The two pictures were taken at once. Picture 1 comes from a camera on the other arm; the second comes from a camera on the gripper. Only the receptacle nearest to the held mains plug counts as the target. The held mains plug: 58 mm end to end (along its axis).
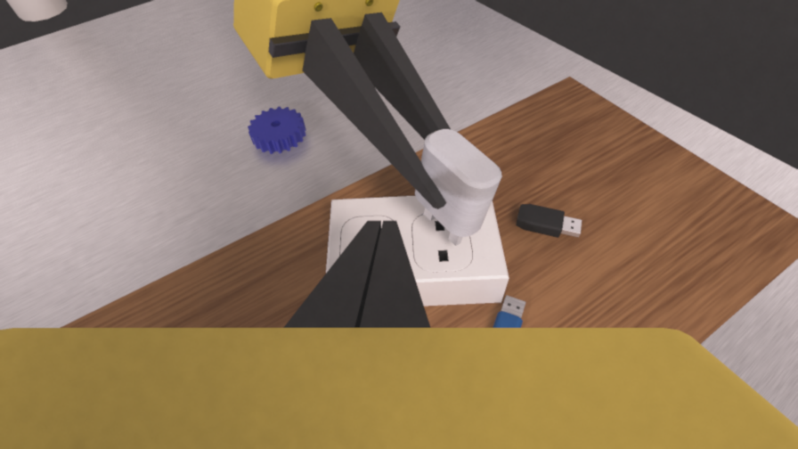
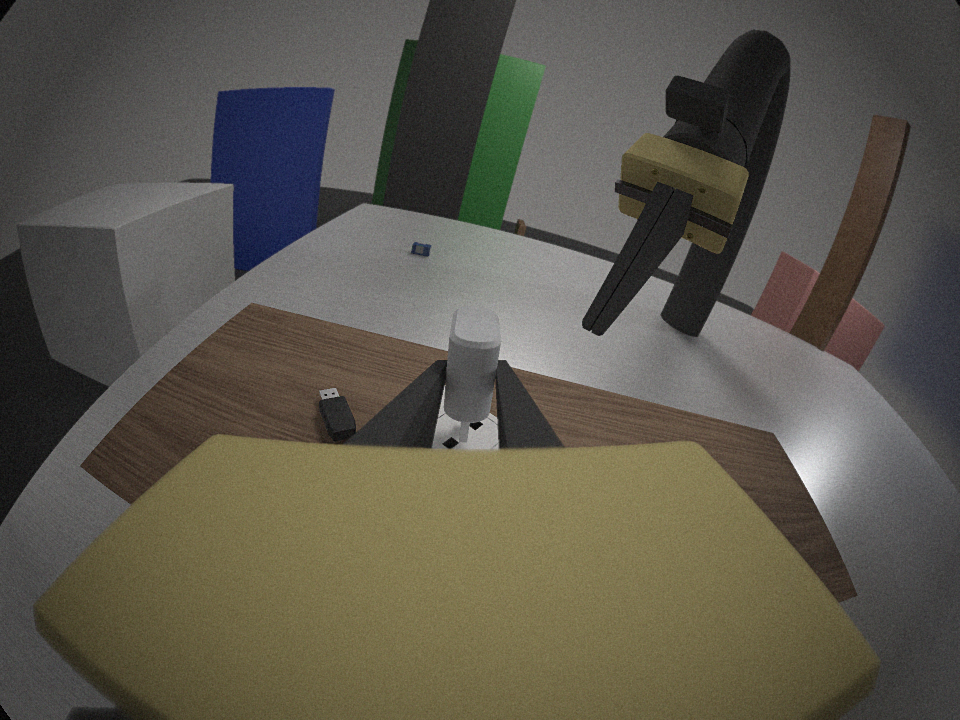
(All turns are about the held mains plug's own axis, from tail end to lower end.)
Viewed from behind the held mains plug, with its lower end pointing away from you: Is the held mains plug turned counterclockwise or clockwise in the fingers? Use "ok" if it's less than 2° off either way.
ok
